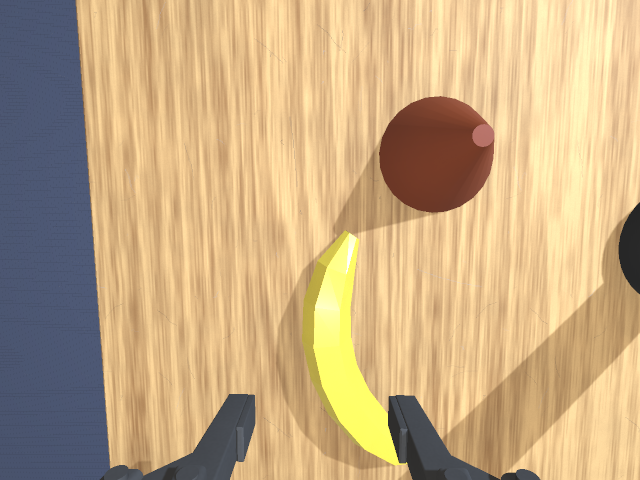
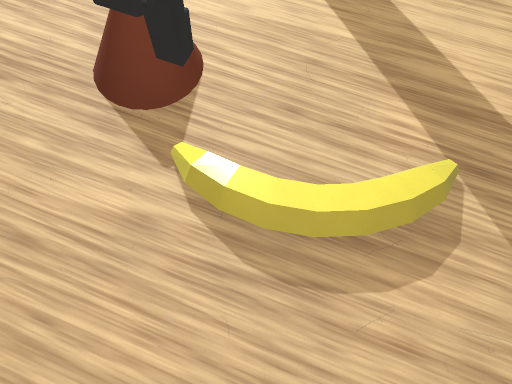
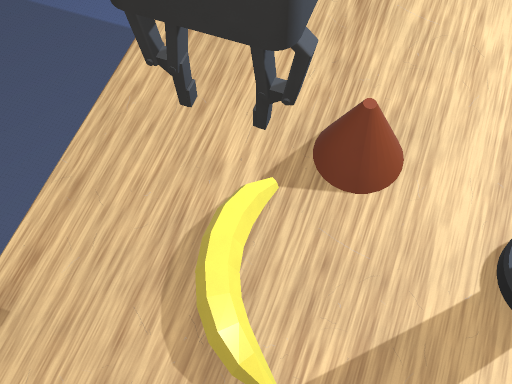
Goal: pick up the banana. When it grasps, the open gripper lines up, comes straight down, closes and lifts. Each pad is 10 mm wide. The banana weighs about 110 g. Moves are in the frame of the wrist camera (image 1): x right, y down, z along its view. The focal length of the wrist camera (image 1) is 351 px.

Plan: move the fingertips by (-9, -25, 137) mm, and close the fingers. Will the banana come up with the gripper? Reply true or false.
false
